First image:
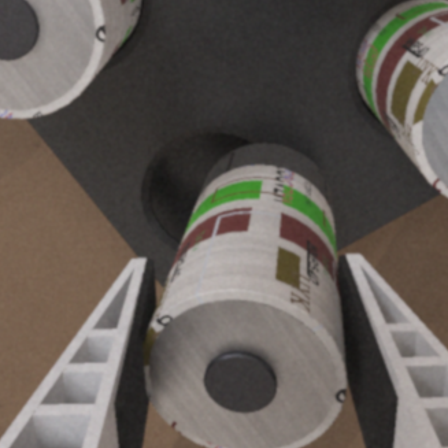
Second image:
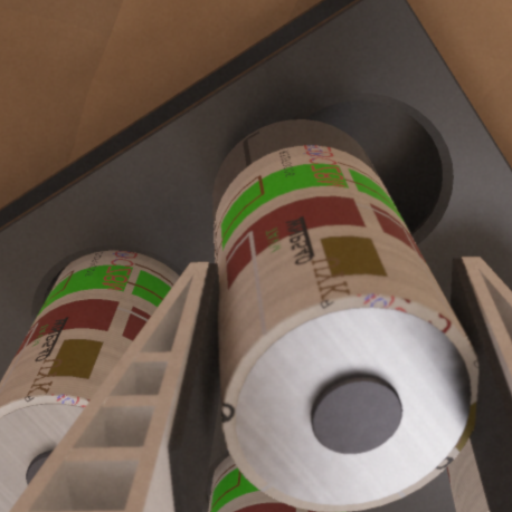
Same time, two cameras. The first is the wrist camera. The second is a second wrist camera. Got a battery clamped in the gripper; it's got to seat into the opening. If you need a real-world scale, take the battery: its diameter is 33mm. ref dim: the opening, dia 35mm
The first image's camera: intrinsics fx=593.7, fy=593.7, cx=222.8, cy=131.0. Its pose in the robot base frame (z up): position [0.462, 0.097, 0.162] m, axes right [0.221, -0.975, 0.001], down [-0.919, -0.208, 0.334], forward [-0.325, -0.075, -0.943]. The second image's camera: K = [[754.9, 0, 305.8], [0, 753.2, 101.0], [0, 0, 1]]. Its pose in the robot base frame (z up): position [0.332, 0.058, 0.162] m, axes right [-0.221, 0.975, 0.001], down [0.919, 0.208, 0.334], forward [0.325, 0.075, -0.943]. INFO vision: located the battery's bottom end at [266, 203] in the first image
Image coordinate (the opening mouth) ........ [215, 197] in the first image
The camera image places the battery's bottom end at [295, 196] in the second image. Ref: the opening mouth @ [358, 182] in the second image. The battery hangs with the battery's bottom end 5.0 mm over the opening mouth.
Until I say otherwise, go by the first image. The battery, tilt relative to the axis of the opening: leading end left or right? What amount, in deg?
right, 8°

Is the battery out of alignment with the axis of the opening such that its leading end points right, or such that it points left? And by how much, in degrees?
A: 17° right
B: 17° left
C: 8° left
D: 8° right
D

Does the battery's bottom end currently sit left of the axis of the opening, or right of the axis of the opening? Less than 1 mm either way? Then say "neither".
right

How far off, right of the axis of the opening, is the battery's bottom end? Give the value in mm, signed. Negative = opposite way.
+12.9
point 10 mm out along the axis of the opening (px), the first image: [215, 214]
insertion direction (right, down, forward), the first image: [0.00, -0.33, 0.94]
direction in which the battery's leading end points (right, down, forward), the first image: [0.13, -0.34, 0.93]
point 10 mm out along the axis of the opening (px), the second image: [362, 204]
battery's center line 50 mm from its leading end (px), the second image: [340, 354]
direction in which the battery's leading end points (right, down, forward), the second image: [-0.13, -0.32, 0.94]
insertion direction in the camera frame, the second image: [0.00, -0.33, 0.94]
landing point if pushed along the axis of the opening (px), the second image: [296, 185]
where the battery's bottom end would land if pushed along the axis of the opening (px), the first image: [264, 194]
